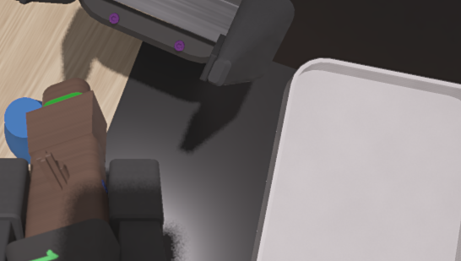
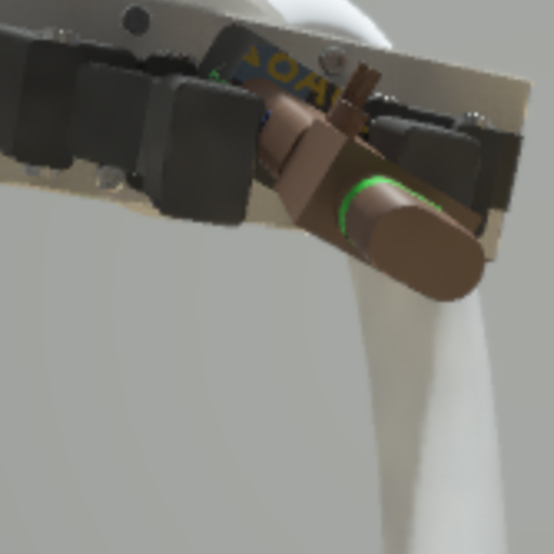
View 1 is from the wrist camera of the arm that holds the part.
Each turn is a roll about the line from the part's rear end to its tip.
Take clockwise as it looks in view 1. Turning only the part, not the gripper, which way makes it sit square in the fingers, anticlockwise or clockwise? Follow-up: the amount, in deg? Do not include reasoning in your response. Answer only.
20 degrees clockwise

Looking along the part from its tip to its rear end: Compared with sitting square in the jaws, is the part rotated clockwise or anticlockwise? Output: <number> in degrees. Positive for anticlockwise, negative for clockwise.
-20

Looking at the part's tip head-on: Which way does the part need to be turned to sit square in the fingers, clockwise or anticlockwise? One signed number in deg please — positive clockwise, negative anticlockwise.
-20

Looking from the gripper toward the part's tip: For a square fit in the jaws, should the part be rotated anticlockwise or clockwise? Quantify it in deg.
20 degrees clockwise
